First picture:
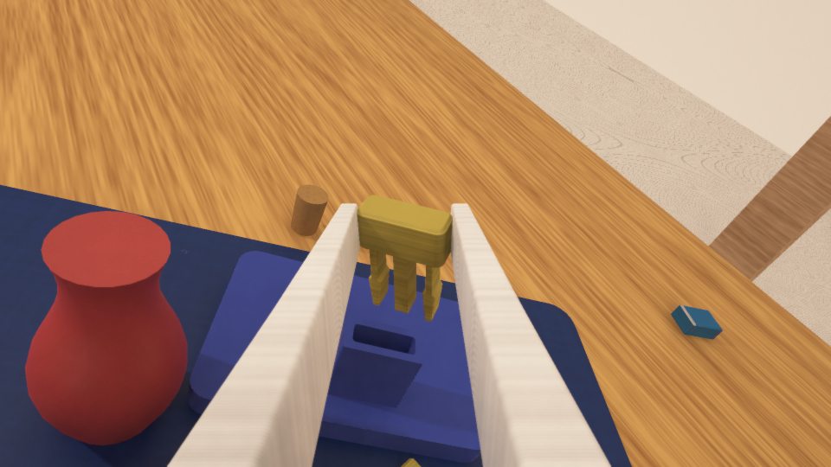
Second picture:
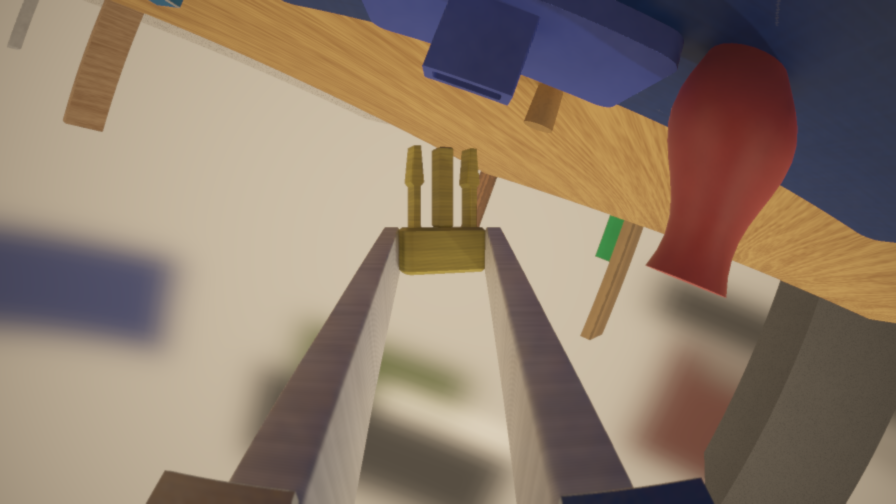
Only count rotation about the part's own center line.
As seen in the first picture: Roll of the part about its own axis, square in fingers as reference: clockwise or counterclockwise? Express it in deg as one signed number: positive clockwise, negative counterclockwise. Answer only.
22
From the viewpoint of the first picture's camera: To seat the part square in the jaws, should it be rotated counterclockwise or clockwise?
counterclockwise
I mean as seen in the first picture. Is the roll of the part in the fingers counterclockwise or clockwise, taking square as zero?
clockwise
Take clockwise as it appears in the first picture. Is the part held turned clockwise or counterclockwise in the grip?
clockwise
